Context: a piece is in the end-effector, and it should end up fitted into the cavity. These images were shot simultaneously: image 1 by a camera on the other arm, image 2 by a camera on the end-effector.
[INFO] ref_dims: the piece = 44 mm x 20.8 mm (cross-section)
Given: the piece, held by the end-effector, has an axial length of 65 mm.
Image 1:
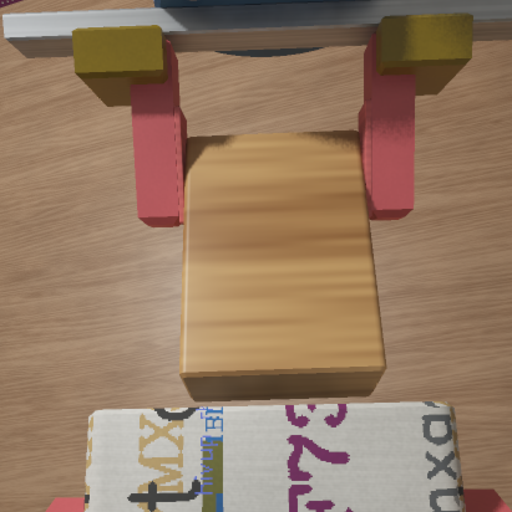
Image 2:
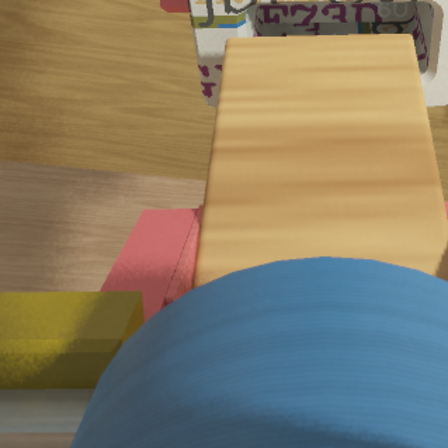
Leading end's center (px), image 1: x=282, y=387
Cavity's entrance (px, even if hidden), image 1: x=260, y=419
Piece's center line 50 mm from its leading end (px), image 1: x=274, y=204
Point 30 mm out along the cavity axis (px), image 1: x=257, y=292
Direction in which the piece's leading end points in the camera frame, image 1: [0.02, 0.93, -0.36]
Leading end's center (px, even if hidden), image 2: x=319, y=64
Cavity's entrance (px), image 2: x=339, y=46
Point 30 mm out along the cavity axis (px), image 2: x=344, y=130
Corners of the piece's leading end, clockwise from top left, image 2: x=228, y=37, x=409, y=33, x=402, y=88, x=237, y=92
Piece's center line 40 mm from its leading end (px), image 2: x=323, y=210
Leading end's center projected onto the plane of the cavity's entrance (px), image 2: x=319, y=47
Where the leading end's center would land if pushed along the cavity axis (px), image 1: x=283, y=418
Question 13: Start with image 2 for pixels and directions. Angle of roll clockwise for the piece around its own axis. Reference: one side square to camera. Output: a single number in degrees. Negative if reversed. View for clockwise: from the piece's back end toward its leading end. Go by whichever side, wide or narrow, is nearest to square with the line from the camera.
0
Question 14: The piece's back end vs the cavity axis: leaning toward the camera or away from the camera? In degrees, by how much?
Away, 7°
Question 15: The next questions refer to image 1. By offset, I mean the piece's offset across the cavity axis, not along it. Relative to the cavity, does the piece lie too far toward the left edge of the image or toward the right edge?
It lies too far toward the right edge.
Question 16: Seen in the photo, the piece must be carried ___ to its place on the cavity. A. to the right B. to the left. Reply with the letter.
B
